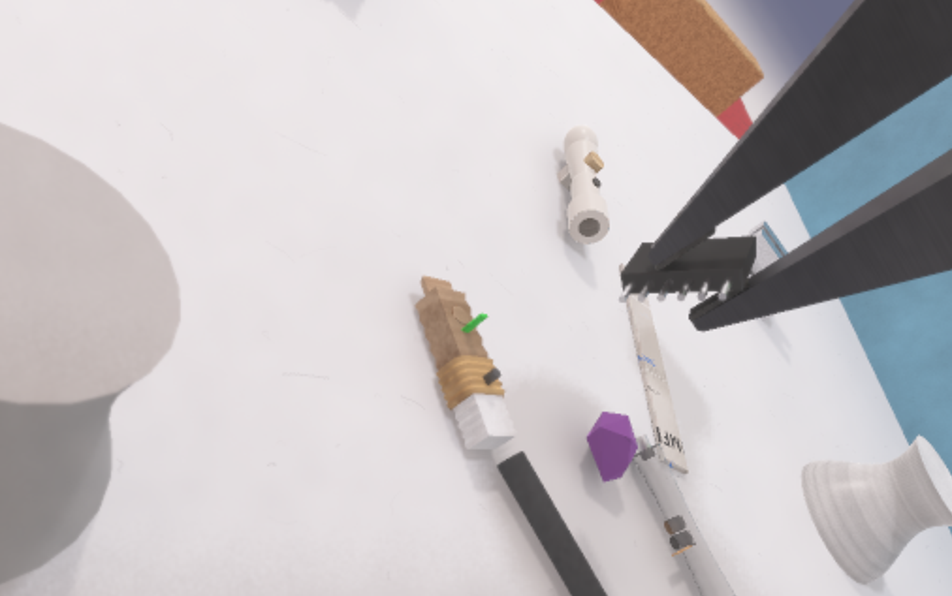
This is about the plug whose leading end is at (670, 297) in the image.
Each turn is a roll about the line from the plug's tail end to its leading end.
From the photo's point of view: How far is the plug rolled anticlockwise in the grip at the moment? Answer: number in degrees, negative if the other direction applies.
-28
